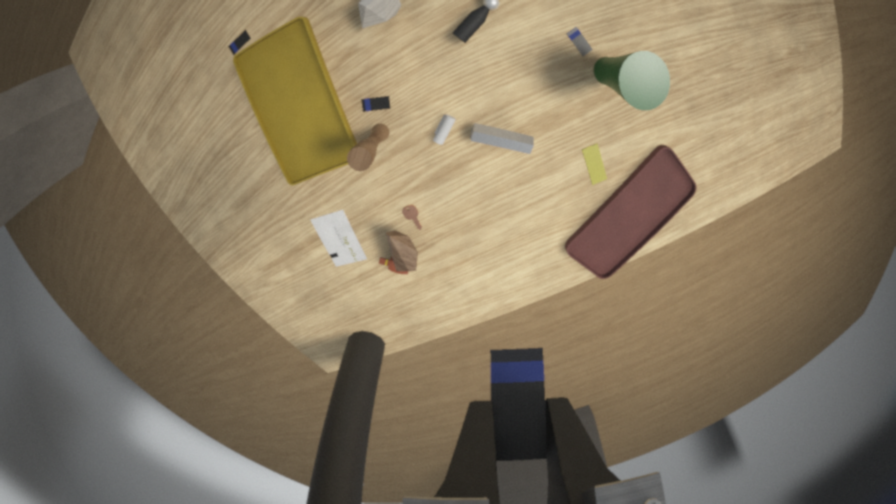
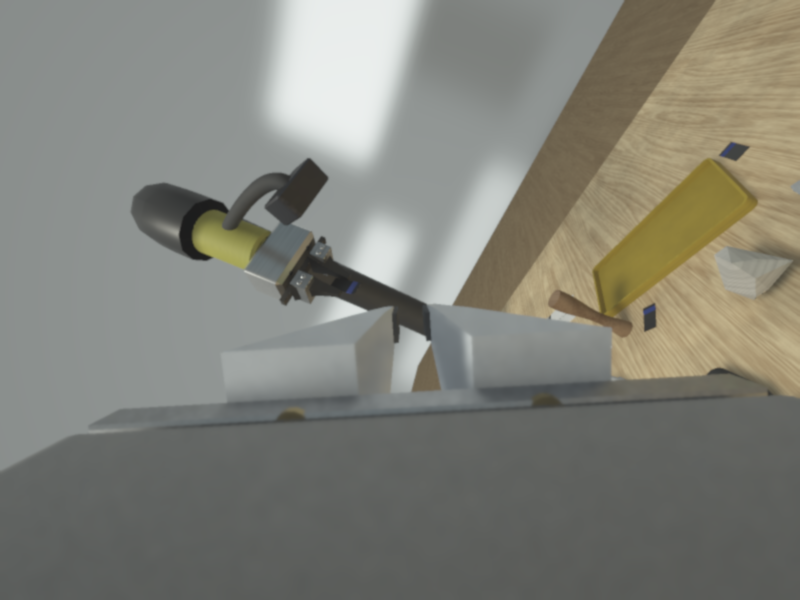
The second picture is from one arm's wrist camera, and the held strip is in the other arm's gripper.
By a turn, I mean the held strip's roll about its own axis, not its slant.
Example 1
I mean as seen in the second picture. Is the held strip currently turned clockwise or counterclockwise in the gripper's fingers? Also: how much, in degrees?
Clockwise, 7.0 deg
